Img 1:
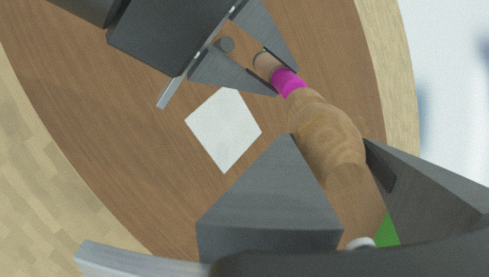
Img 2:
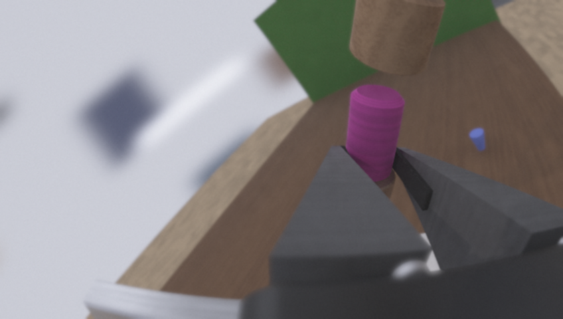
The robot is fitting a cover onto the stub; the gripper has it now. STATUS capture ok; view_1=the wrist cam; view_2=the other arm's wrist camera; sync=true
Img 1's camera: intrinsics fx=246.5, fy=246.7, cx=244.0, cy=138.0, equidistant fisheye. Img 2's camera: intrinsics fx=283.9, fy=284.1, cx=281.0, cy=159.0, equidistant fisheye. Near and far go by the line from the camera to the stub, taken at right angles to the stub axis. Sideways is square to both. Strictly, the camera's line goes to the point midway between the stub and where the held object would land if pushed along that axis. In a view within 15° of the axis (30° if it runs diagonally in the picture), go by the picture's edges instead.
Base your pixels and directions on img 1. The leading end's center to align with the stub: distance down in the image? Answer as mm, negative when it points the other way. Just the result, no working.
-3.4

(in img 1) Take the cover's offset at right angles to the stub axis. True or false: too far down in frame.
True

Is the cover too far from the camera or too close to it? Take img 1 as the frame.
Too far from the camera, by 5.4 mm.

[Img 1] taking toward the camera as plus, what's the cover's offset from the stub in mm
-5.4 mm

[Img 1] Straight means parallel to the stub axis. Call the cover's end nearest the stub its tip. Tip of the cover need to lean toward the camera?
Yes

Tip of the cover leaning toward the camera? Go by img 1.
No
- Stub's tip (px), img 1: (296, 92)
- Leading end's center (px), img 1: (303, 107)
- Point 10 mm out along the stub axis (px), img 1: (301, 97)
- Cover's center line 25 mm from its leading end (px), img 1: (311, 119)
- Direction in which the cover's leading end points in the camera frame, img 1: [0.05, -0.40, 0.91]
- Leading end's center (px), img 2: (388, 54)
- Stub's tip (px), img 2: (378, 91)
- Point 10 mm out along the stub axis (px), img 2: (381, 63)
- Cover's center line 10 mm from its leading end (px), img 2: (394, 27)
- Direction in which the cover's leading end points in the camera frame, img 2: [-0.01, 0.65, 0.76]
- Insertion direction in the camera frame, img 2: [0.03, 0.83, 0.56]
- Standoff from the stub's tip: 11.9 mm
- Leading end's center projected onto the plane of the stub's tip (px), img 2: (384, 87)
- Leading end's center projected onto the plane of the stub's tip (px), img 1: (297, 100)

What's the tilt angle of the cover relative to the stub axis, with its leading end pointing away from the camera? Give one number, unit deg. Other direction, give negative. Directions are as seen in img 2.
+14

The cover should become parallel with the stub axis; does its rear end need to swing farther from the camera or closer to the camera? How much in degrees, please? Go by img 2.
14 degrees farther
